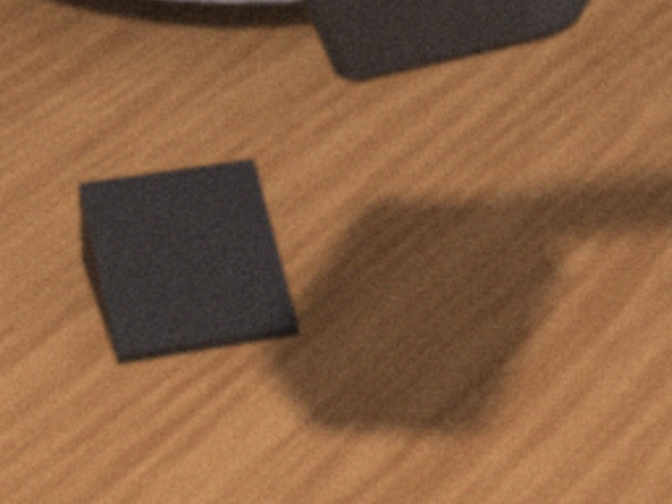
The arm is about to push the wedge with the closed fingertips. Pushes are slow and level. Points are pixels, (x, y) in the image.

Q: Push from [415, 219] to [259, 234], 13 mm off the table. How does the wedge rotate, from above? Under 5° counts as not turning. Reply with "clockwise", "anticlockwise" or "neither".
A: neither
